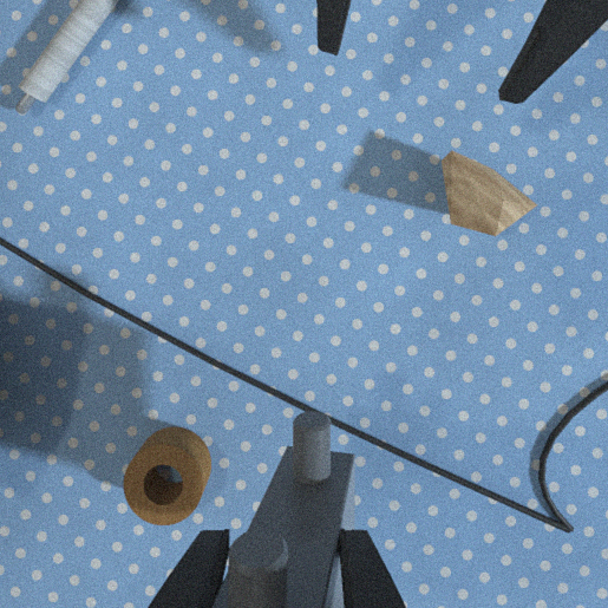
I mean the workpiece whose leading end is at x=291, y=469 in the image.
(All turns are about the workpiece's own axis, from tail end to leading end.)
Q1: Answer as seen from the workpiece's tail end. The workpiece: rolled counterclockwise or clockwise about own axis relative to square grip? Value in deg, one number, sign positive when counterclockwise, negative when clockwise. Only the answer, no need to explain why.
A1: 12

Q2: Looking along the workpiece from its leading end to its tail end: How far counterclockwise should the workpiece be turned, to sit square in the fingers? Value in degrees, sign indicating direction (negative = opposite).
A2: 12
